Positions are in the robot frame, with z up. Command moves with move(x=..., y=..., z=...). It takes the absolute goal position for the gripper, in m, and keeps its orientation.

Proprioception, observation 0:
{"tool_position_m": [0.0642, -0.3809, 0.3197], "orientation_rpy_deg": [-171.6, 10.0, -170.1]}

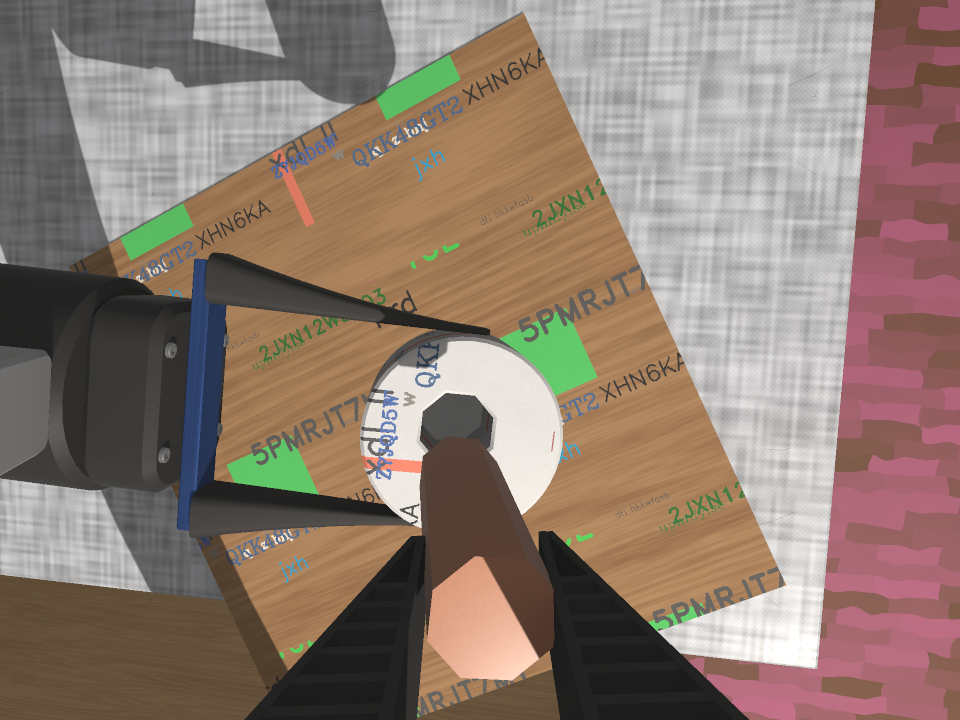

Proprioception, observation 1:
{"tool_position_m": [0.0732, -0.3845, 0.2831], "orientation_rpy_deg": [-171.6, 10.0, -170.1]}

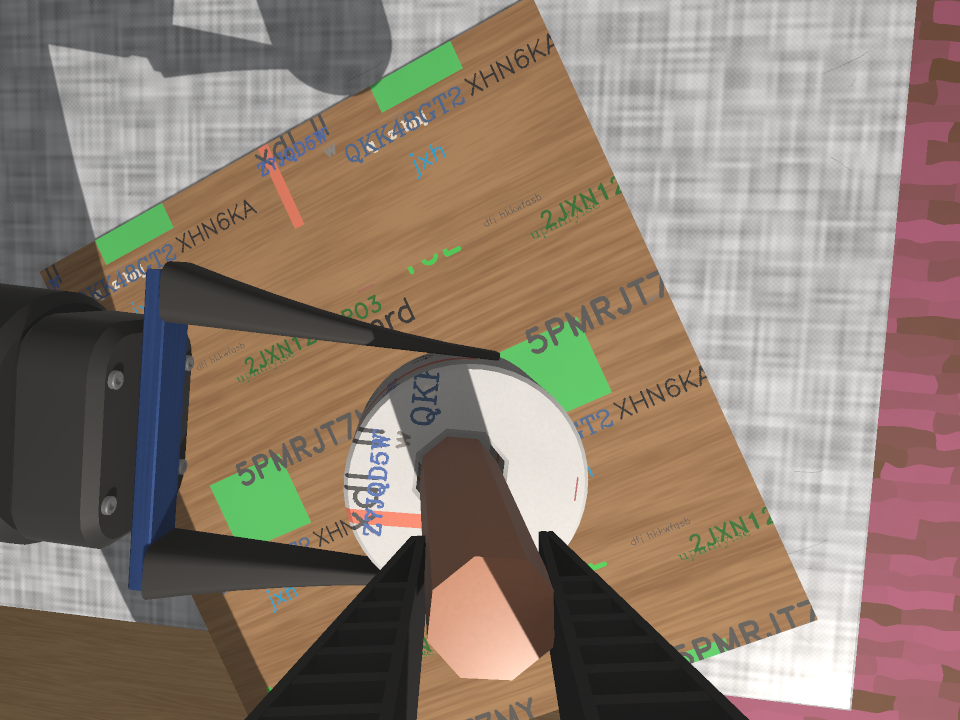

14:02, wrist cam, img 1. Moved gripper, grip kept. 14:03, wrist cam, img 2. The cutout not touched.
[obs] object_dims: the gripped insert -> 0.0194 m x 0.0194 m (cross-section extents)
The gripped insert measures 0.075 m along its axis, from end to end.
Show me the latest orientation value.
[-171.6, 10.0, -170.1]
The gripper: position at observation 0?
[0.0642, -0.3809, 0.3197]
